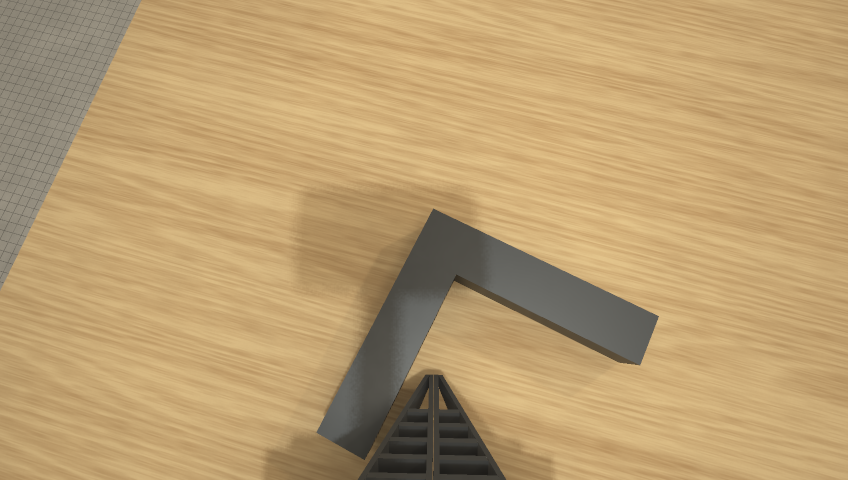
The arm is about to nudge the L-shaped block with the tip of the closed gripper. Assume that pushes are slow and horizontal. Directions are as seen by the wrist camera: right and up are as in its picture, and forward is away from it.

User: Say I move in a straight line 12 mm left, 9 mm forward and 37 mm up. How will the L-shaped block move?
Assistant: It slides, and turns clockwise by about 25° (seen from above).
